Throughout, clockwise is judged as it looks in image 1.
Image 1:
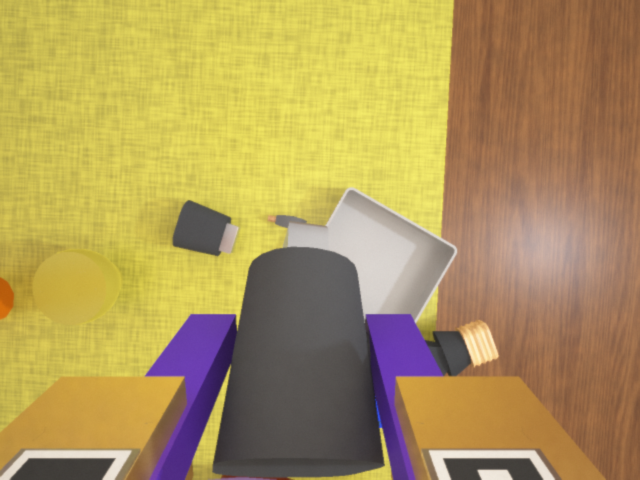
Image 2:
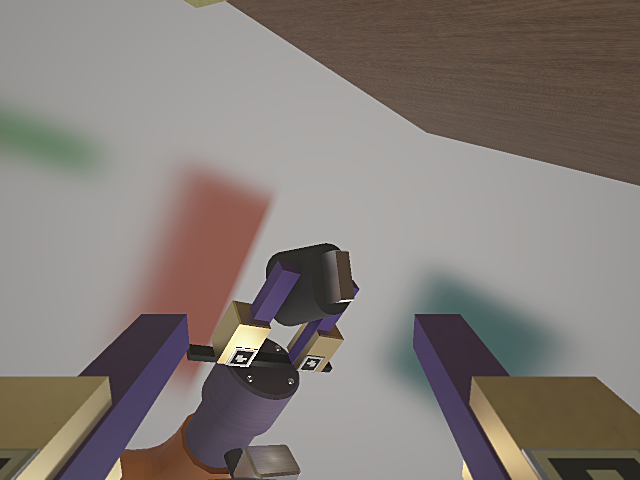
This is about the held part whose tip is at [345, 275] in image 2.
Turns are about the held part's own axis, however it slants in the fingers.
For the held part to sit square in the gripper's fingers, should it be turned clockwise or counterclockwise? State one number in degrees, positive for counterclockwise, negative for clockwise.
13
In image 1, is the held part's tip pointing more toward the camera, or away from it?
Away
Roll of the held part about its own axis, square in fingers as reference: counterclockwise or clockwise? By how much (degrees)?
Clockwise, 13°
